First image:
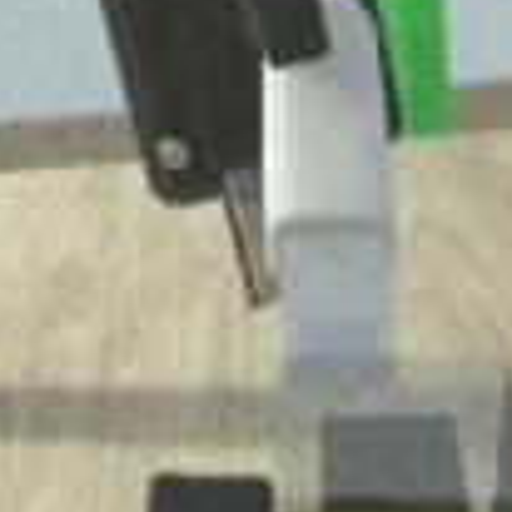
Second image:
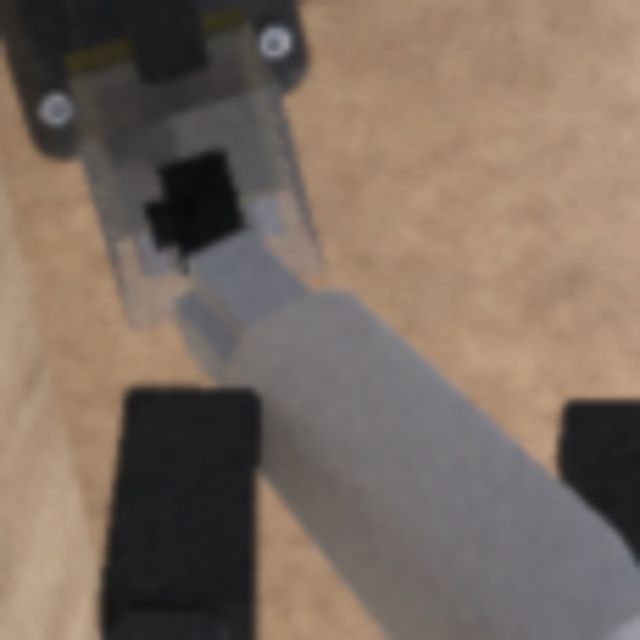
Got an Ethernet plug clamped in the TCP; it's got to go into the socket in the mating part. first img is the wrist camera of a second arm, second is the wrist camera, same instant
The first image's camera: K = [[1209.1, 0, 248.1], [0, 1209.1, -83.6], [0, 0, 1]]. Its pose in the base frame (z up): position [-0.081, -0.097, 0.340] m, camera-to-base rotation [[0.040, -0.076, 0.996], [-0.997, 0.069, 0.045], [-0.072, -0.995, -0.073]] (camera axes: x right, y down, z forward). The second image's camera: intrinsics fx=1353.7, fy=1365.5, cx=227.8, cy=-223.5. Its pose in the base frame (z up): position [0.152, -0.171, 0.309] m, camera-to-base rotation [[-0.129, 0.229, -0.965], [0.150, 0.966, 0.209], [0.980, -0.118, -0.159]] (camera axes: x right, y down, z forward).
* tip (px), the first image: (338, 373)
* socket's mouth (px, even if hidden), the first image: (385, 444)
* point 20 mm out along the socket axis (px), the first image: (369, 305)
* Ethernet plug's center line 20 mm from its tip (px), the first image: (329, 216)
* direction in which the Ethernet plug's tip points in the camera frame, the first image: [0.00, 0.61, -0.79]
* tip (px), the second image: (228, 296)
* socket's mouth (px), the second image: (204, 210)
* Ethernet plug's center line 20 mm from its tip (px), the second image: (332, 409)
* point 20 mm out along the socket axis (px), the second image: (239, 324)
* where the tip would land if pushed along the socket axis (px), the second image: (213, 245)
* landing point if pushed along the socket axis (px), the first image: (343, 444)
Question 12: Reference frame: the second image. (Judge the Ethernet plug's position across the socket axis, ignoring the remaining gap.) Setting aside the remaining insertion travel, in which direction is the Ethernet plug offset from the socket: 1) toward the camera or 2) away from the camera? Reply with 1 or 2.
2
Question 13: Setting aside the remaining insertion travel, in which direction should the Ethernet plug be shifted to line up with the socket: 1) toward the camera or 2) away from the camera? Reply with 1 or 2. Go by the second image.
1
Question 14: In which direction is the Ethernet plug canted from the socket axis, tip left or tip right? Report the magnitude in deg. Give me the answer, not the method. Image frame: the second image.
16° left
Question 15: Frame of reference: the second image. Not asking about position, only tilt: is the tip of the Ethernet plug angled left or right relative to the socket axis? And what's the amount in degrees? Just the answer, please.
16° left
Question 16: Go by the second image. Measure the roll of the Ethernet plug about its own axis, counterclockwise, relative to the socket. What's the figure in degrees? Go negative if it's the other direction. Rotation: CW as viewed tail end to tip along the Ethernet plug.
-1
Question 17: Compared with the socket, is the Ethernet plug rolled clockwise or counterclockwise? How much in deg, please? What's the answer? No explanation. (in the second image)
1° clockwise
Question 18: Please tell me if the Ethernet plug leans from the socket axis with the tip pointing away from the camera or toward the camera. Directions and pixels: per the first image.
away
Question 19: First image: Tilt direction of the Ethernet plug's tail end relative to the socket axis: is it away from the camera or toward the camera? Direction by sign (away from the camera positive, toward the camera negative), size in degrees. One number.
-16
